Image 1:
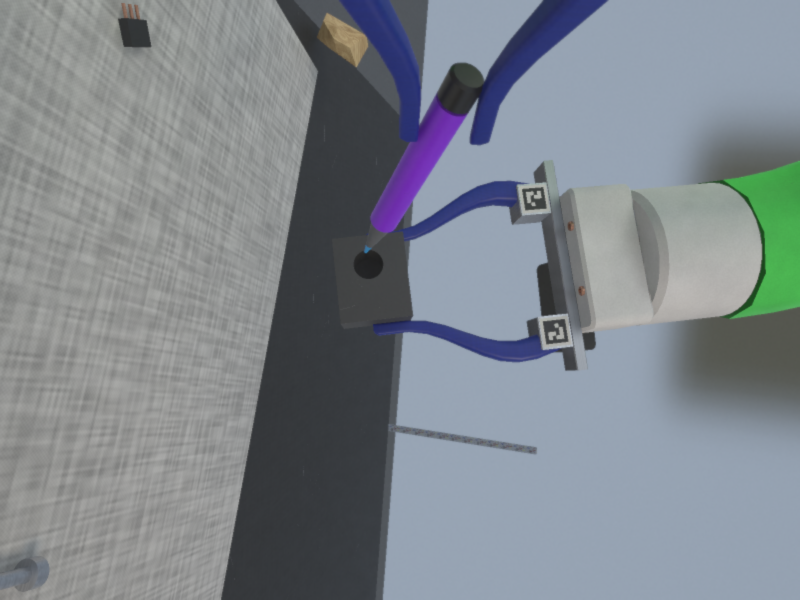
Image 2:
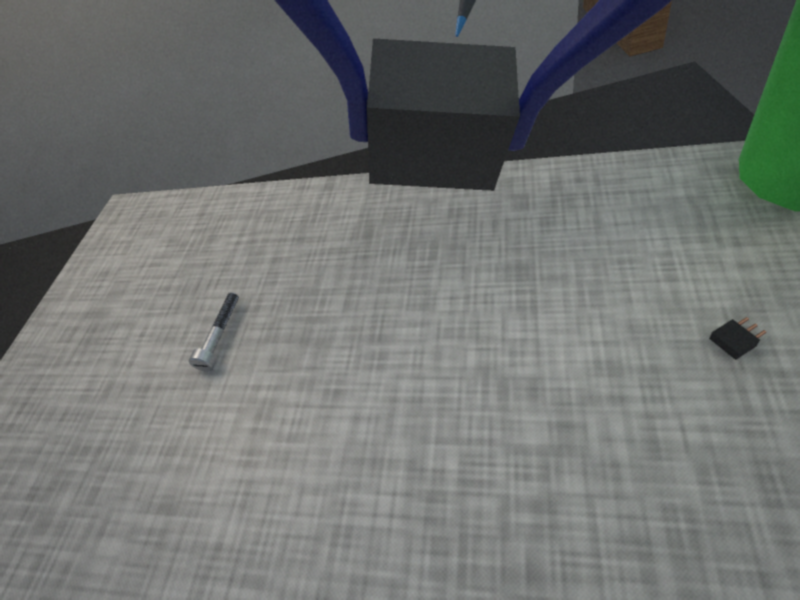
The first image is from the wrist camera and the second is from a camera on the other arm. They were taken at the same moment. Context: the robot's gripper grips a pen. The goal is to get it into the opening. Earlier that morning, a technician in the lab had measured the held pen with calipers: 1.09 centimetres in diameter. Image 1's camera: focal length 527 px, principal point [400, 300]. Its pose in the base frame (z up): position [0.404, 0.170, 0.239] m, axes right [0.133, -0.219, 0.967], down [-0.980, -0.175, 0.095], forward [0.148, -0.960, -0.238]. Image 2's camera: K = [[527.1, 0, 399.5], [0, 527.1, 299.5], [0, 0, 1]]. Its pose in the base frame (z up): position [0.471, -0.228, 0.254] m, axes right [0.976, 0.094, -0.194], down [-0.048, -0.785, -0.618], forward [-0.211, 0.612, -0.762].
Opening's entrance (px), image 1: [368, 264]
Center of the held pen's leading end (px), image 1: [365, 251]
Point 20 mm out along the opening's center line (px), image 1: [367, 254]
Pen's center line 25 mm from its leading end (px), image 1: [383, 221]
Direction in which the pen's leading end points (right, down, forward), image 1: [-0.34, 0.40, 0.85]
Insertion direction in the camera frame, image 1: [-0.04, 0.14, 0.99]
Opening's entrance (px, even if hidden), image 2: [457, 91]
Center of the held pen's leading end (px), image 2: [456, 36]
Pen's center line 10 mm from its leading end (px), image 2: [464, 9]
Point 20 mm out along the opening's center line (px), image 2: [457, 46]
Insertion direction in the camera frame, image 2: [-0.04, 0.92, -0.39]
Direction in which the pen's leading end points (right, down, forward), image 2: [-0.28, 0.96, -0.06]
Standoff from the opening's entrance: 26 mm
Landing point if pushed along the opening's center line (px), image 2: [456, 93]
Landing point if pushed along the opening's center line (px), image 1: [366, 264]

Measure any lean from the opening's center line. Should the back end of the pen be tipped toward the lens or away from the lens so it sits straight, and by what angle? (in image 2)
Away from the lens, 18°

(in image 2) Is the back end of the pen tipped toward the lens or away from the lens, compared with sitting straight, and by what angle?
Toward the lens, 18°

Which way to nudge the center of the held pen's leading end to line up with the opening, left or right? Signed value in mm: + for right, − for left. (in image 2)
0

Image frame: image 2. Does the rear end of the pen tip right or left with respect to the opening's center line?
Right

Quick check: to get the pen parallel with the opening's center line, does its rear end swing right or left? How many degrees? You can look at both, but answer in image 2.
16° left

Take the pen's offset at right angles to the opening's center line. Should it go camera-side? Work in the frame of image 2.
Yes.

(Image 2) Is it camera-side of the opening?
No.
